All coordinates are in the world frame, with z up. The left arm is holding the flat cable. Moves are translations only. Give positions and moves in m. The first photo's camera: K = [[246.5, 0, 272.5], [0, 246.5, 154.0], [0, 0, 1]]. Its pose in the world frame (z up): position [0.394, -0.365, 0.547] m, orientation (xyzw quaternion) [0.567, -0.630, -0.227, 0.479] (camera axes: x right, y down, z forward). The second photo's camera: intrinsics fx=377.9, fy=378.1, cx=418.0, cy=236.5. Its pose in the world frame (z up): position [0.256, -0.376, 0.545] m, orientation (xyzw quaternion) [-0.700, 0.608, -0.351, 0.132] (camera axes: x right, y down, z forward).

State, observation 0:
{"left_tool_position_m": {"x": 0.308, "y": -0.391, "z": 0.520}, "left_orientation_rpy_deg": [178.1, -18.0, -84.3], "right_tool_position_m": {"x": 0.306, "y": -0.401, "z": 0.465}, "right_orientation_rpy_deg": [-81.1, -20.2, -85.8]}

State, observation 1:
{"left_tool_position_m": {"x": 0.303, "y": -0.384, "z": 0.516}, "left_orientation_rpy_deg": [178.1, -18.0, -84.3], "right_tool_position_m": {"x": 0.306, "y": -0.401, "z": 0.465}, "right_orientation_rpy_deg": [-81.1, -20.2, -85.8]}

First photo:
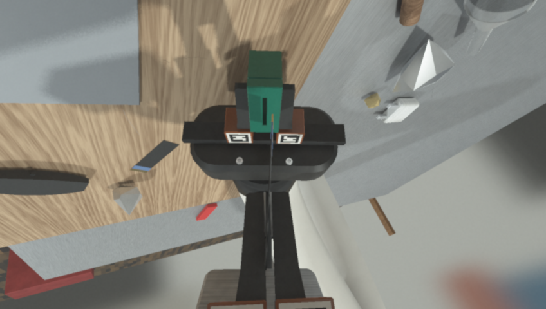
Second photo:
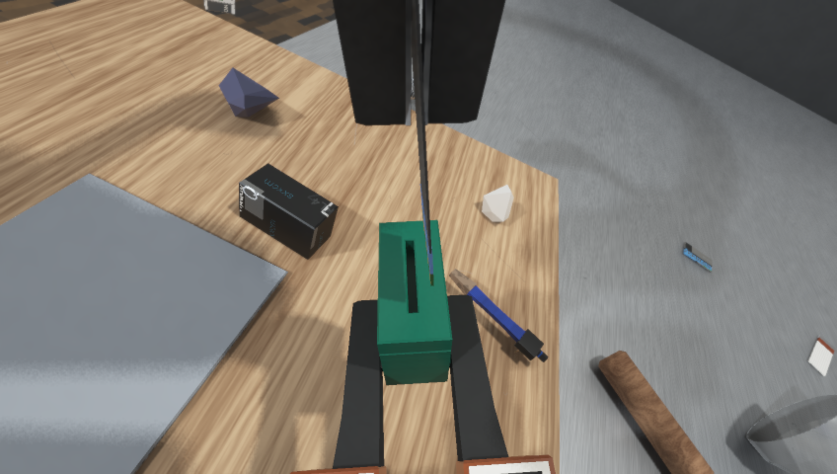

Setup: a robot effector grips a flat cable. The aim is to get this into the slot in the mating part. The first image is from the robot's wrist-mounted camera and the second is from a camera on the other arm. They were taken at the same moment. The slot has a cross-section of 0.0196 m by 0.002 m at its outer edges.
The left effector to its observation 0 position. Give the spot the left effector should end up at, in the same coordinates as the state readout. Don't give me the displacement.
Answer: {"x": 0.308, "y": -0.391, "z": 0.520}
